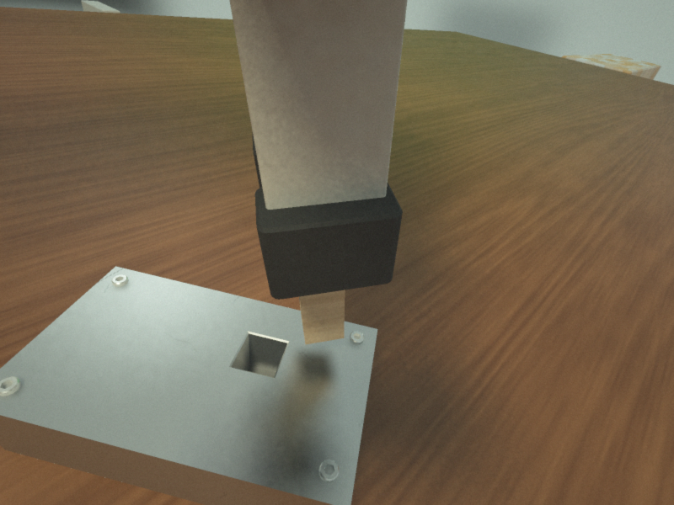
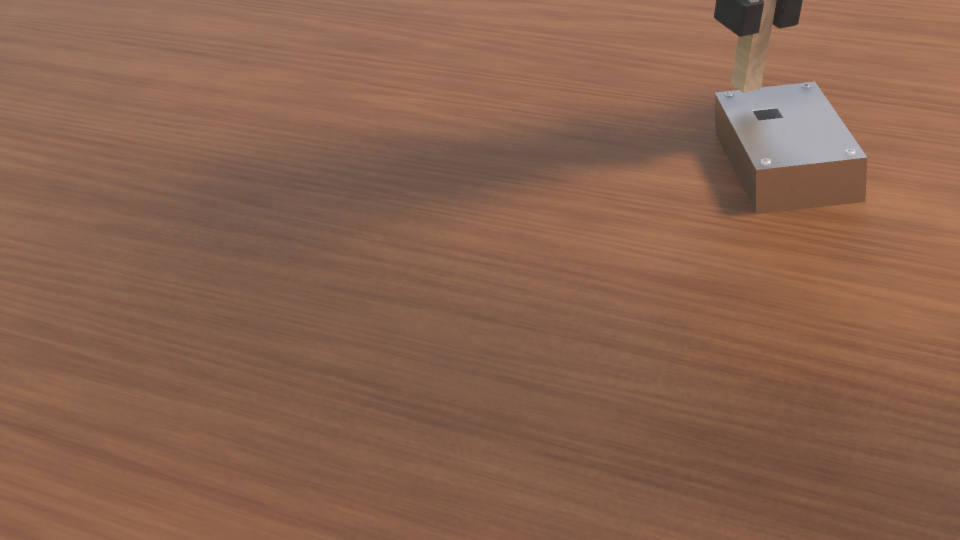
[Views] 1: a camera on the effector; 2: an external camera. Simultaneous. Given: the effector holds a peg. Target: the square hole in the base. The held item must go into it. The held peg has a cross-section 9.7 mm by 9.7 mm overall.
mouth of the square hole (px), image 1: (260, 353)
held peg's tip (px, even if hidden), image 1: (321, 326)
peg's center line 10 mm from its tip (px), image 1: (320, 302)
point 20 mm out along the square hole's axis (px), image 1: (260, 299)
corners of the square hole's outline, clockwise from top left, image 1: (248, 332), (287, 342), (273, 376), (230, 365)
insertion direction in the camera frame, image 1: [-0.14, 0.77, 0.62]
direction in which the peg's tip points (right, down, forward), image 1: [-0.02, 0.71, 0.70]
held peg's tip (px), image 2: (745, 86)
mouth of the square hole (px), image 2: (767, 113)
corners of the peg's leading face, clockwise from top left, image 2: (732, 84), (747, 80), (759, 89), (743, 93)
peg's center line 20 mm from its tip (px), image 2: (752, 47)
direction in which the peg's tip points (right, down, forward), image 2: [-0.05, 0.81, 0.58]
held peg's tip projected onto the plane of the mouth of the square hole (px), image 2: (745, 103)
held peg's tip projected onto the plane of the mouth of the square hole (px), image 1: (319, 345)
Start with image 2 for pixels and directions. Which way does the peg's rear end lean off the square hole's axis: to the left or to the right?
right
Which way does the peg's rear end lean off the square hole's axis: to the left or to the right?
right
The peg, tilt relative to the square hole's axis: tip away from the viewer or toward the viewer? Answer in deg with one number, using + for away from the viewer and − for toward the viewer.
4
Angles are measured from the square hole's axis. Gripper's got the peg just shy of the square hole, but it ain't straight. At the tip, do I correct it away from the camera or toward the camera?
Toward
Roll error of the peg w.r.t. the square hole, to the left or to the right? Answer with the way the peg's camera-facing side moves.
right
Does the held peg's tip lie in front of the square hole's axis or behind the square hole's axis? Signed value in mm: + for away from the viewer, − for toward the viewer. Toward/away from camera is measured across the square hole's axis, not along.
12
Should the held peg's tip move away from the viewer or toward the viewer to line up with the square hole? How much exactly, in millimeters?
toward, 12 mm
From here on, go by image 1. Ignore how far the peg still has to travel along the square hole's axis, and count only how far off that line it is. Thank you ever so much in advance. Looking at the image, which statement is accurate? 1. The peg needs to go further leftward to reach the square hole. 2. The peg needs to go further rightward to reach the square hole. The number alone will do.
1
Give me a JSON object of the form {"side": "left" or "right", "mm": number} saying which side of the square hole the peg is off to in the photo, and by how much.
{"side": "right", "mm": 15}
